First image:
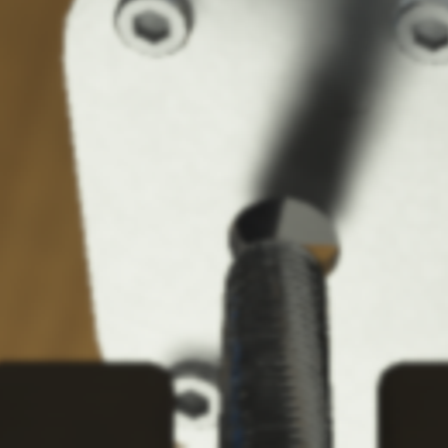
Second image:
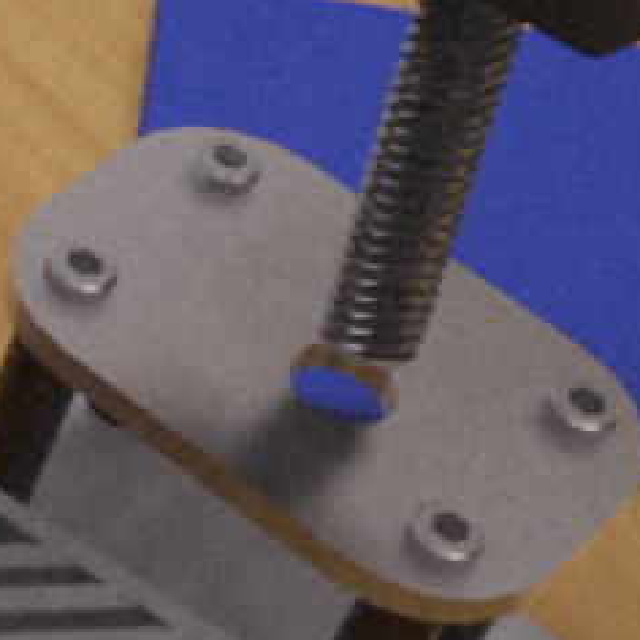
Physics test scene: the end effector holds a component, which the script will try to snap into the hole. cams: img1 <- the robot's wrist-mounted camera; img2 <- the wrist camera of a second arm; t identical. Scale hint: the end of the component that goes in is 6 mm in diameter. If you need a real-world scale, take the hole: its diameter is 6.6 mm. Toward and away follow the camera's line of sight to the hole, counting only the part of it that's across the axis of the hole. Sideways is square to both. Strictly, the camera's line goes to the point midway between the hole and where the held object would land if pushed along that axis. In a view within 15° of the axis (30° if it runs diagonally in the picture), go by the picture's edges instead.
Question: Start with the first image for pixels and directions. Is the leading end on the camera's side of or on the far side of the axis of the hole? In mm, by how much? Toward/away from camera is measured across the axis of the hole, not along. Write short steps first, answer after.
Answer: The first image: leading end at (275, 285), hole at (283, 244)
The second image: leading end at (367, 343), hole at (343, 383)
Let g be the gap along the axis, d the offset away from the first image's camera, and s the offset to the right in the first image
s ≈ 0.1 mm
In the first image it looks 2.3 mm out along the axis: 0.64 g + 0.77 d = 2.3
In the second image it looks 2.6 mm out along the axis: 0.76 g - 0.33 d + 0.57 s = 2.6
Solving: g = 3.4 mm, d = 0.2 mm
So: far side, 0.2 mm
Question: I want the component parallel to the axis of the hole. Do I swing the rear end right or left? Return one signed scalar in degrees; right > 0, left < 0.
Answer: -6
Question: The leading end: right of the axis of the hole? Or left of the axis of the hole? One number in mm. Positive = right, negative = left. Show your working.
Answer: Leading end at (275, 285), hole at (283, 244)
Gap along the axis ≈ 3.4 mm
Pushed straight in, it lands at (284, 246)
Its miss has a component of 1.3 px right
Scale that way ≈ 17.67 px/mm
Offset = 1.3 / 17.67 = 0.1 mm
So: 0.1
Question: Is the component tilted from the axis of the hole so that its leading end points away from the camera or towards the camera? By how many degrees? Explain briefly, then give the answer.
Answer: If it were straight, the component would be seen about 40° from end-on
It's seen about 26° from end-on
Its rear end leans 40 - 26 = 14° towards the camera, so its leading end points away from the camera
So: away, 14°
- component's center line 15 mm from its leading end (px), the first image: (275, 418)
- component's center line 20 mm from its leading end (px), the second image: (466, 25)
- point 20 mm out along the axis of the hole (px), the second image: (478, 129)
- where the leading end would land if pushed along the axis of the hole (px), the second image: (345, 384)
